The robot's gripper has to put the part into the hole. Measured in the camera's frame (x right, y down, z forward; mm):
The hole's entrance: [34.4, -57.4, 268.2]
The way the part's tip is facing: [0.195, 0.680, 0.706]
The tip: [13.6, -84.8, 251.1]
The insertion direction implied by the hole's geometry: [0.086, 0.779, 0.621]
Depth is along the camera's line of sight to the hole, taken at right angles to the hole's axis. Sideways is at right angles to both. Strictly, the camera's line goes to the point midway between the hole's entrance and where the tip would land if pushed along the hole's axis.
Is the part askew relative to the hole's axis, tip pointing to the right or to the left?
right

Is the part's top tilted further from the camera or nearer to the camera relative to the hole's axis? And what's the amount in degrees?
8° nearer

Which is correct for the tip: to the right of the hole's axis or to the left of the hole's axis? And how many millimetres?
18.1 mm left

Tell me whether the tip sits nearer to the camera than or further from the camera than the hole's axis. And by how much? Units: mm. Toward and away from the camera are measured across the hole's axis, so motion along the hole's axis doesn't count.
2.6 mm further
